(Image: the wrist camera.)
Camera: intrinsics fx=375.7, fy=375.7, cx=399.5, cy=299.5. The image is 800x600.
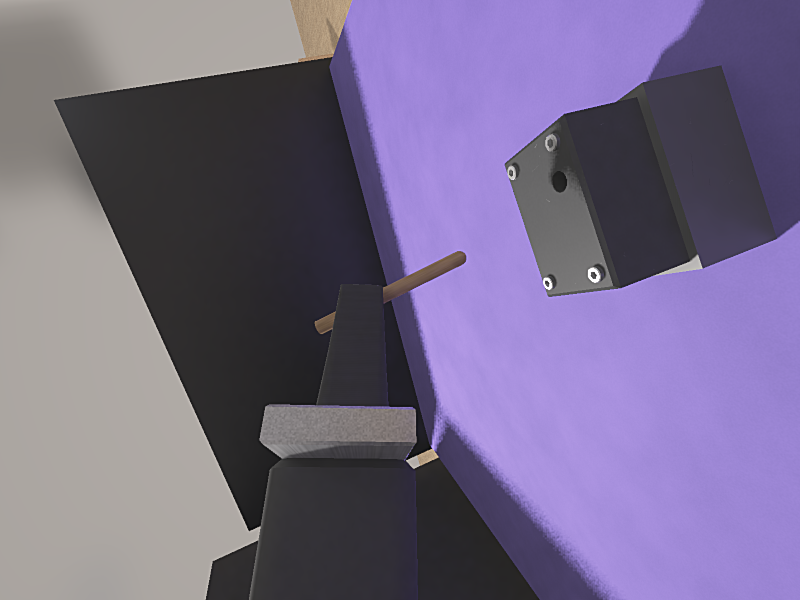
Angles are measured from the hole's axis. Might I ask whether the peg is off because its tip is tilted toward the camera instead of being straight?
Yes

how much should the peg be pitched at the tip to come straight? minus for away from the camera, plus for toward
-19°

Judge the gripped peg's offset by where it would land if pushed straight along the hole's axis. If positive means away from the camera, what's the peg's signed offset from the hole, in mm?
+20.4 mm

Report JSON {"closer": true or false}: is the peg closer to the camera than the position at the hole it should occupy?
{"closer": false}

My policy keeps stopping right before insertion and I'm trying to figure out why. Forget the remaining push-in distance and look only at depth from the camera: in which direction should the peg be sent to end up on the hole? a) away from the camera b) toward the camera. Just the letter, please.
b

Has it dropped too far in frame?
Yes

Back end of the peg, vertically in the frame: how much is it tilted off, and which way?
10°, down

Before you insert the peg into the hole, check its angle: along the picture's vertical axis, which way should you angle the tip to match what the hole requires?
Down
